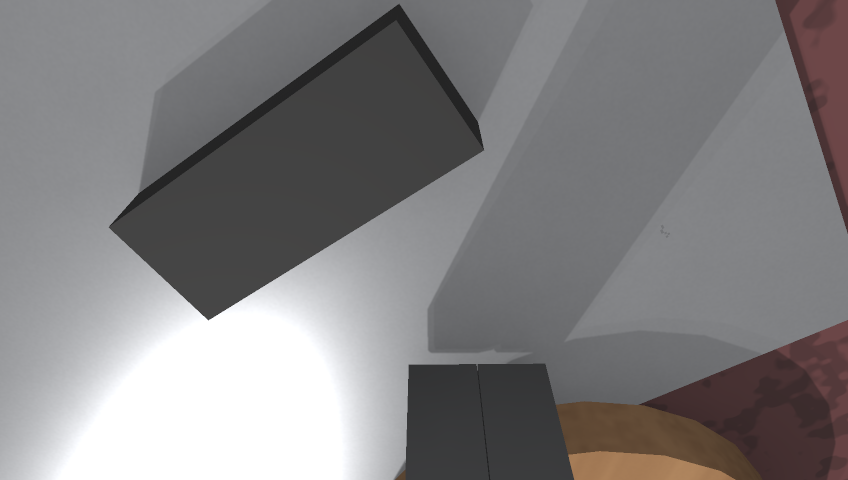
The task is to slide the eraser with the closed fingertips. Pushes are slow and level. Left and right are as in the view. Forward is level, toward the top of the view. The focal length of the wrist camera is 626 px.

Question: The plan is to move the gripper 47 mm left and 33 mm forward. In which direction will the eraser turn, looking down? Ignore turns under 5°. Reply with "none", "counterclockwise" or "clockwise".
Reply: clockwise

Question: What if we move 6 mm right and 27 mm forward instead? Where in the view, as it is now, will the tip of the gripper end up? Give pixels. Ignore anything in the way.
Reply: (511, 268)

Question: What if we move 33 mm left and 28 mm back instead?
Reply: (327, 468)
